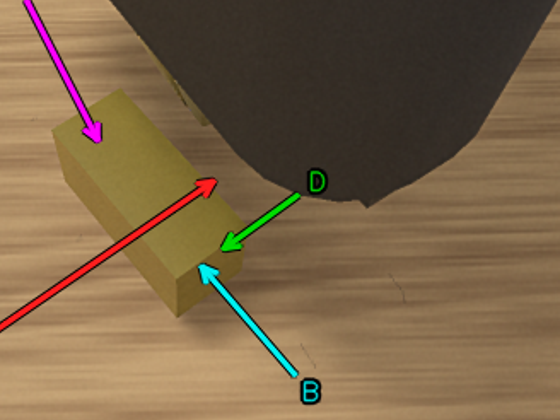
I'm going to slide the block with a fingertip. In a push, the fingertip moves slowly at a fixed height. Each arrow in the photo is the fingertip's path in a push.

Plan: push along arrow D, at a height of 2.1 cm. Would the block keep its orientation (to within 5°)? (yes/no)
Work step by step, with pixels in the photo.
The push goes from [297, 195] to [224, 248].
In the photo, it goes mostly left.
The center of mass is at [148, 202]. Projected to the push's height, it's at [147, 185].
The push's line passes below the center of mass.
Pushing left, below the center of mass, turns it clockwise.
Answer: no
